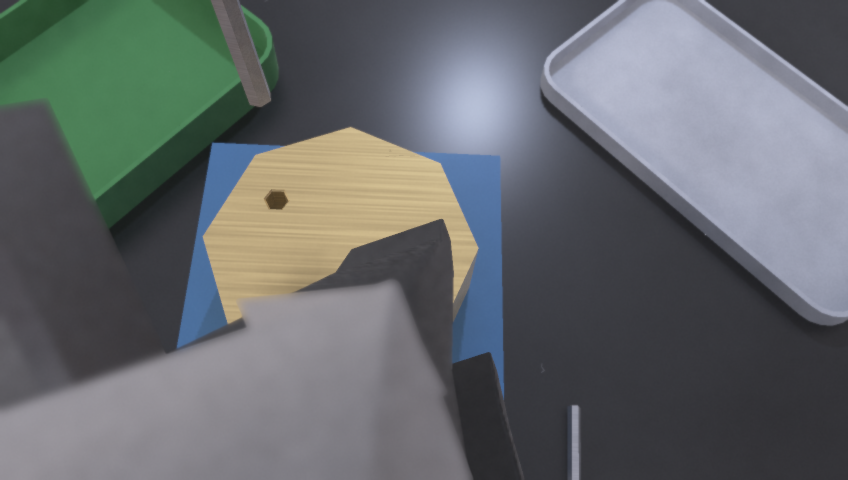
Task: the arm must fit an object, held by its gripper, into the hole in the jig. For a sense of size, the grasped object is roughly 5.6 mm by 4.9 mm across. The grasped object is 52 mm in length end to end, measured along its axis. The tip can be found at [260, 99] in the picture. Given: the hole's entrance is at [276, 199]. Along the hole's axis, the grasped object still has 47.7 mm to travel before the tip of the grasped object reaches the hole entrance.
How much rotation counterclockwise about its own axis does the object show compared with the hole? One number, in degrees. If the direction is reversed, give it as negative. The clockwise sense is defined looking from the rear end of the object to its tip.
-18
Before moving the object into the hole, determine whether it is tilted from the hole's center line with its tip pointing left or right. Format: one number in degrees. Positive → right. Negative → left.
4
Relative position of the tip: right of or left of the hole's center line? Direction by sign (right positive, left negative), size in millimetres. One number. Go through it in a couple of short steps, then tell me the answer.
Tip at [260, 99], hole at [276, 199]
Gap along the axis ≈ 47.7 mm
Pushed straight in, it lands at [285, 199]
Its miss has a component of 8.7 px right
Scale that way ≈ 3.55 px/mm
Offset = 8.7 / 3.55 = 2.5 mm
Answer: 2.5
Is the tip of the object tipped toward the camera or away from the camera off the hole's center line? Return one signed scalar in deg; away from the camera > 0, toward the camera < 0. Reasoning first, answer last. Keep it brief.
If it were straight, the object would be seen about 37° from end-on
It's seen about 48° from end-on
Its rear end leans 48 - 37 = 11° away from the camera, so its tip points toward the camera
Answer: -11
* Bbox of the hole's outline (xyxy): [265, 190, 287, 208]
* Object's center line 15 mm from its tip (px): [242, 49]
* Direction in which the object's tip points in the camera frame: [0.09, 0.57, 0.81]
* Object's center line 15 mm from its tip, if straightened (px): [249, 57]
